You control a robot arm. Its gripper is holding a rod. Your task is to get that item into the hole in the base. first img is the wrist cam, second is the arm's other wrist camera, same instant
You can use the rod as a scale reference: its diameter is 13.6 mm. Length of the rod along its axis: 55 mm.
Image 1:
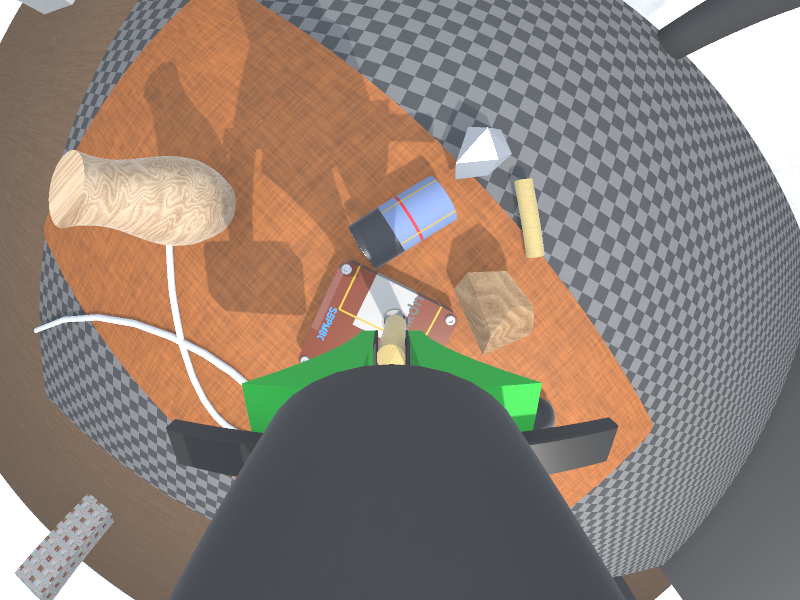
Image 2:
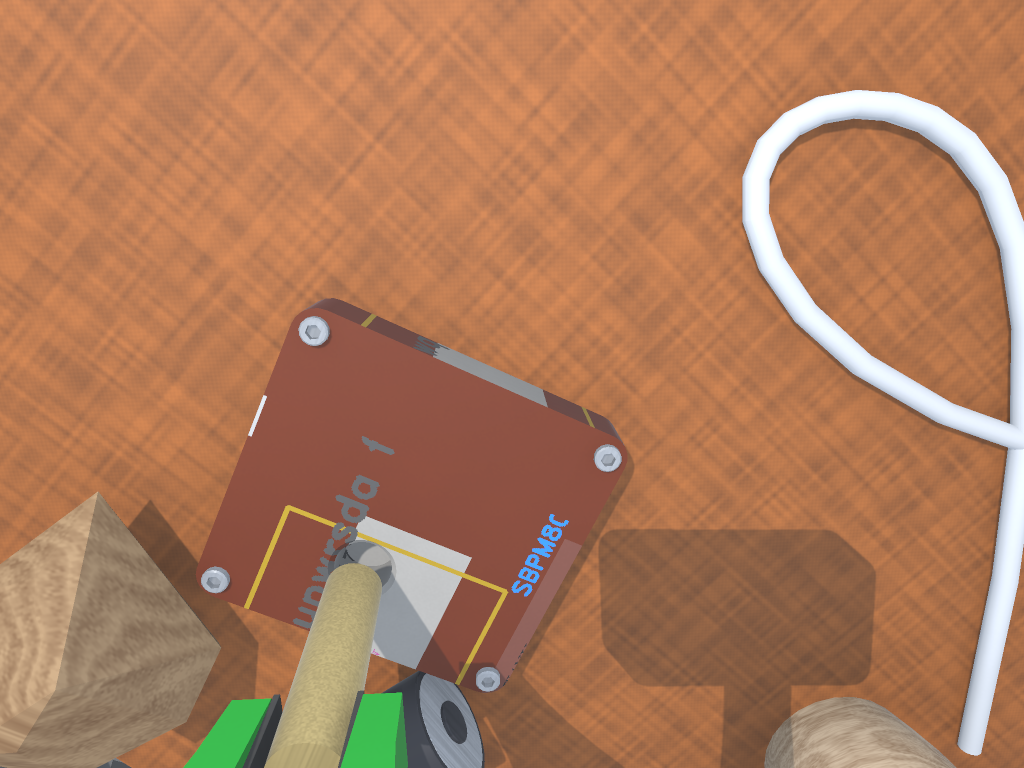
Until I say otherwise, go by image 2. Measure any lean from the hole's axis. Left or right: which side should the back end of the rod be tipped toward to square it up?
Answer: Left
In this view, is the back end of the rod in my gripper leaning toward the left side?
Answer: No
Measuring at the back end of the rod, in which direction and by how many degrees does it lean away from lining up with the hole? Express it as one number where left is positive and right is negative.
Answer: -2°
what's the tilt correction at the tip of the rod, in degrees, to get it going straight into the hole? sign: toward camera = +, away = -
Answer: +2°
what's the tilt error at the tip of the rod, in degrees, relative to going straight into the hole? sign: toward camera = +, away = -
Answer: -2°
